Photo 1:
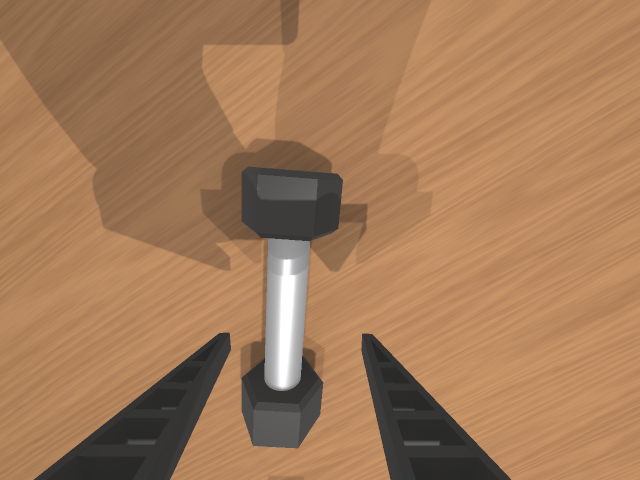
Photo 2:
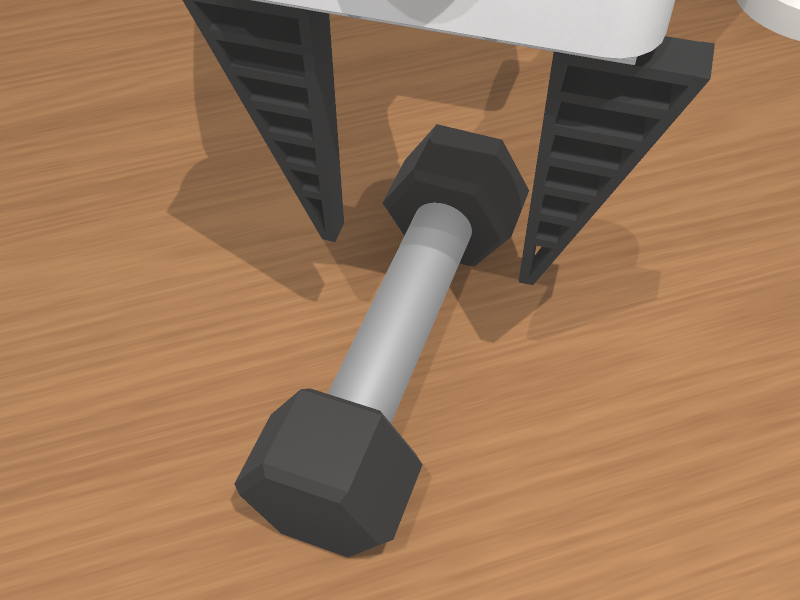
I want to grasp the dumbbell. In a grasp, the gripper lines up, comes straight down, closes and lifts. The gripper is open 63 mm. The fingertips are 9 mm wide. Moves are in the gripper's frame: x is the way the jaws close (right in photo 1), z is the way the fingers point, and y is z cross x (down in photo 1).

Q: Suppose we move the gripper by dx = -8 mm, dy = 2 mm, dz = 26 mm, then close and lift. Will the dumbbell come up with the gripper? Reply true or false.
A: false

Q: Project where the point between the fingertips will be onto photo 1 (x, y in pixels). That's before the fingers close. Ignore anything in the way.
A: [285, 316]

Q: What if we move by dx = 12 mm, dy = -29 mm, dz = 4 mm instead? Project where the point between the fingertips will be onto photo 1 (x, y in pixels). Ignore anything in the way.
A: [322, 281]

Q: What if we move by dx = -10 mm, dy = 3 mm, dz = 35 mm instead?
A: [284, 309]
